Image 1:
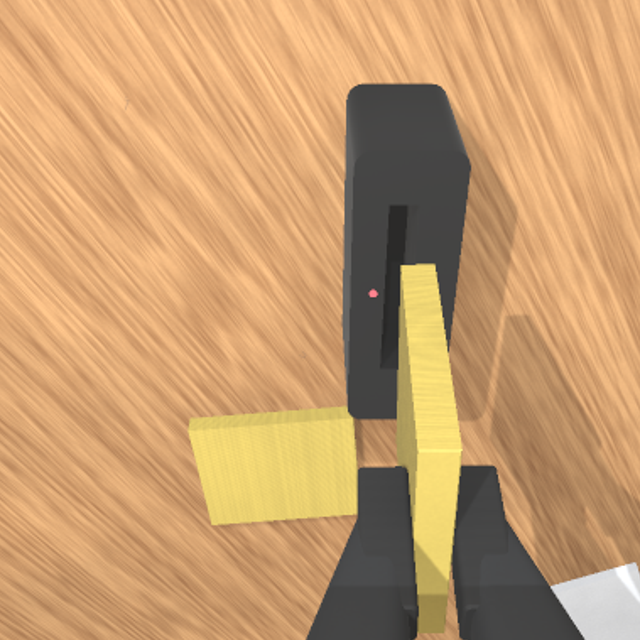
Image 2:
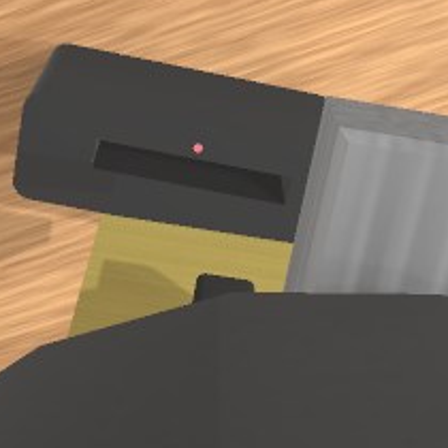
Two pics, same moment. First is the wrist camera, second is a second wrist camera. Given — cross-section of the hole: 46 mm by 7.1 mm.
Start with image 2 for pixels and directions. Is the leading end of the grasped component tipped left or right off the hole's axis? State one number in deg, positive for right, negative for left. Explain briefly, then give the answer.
Leading end at [213, 246]
10 mm back along its center line: [213, 268]
If it were straight, that would be at [213, 270]
The difference has a component of 0.1 px left
At about 5.3 px/mm, that's 0.1 / 5.3 = 0.0 mm
Its tail end leans asin(0.0 / 10) = 0° that way
Final answer: 0
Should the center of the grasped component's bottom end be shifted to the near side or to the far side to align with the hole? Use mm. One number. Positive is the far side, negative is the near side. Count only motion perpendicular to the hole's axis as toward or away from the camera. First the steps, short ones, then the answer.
Image 2: leading end at [213, 246], hole at [192, 172]
Image 1: leading end at [413, 359], hole at [398, 293]
Let g be the gap along the axis, d the offset away from image 2's camera, and s the offset to the right in image 2
s ≈ 4.9 mm
In image 2 it looks 14.3 mm out along the axis: 0.38 g + 0.93 d - 0.03 s = 14.3
In image 1 it looks 14.3 mm out along the axis: 0.52 g + 0.01 d - 0.86 s = 14.3
Solving: g = 35.6 mm, d = 1.0 mm
Final answer: -1.0
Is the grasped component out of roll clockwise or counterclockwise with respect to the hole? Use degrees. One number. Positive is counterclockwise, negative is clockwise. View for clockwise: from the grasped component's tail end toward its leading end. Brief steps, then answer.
Across its leading end, its midline runs from [99, 228] to [326, 264]
Matched to the hole, that would run from [100, 224] to [325, 267]
So it's rolled about 2° counterclockwise
Final answer: 2
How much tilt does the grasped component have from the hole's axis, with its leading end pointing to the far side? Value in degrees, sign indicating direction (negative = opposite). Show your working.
Leading end at [213, 246]
10 mm back along its center line: [213, 268]
If it were straight, that would be at [213, 270]
The difference has a component of 1.8 px to the near side
At about 4.7 px/mm, that's 1.8 / 4.7 = 0.4 mm
Its tail end leans asin(0.4 / 10) = 2° that way, so its leading end points to the far side
Final answer: 2
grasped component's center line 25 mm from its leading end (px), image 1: [421, 434]
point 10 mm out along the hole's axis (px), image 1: [401, 314]
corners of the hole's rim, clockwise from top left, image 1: [389, 205], [419, 205], [406, 368], [380, 368]
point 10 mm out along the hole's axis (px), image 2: [191, 189]
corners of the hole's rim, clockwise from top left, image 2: [96, 139], [292, 177], [285, 205], [91, 167]
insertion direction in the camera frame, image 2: [0.00, -0.41, 0.91]
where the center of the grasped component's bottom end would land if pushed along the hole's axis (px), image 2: [213, 177]
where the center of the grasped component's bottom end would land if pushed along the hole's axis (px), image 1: [400, 275]
